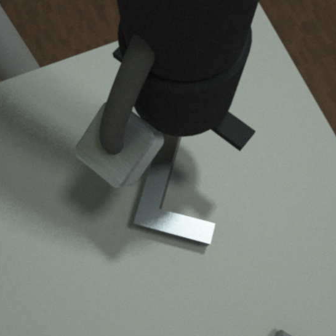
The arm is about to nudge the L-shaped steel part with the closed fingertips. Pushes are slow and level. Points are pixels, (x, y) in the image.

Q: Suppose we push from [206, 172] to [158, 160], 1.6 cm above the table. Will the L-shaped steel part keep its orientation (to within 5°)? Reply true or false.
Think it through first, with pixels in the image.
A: In the image, it goes mostly left.
The center of mass is at [167, 192].
The push's line passes above the center of mass.
Pushing left, above the center of mass, turns it counterclockwise.
Answer: false
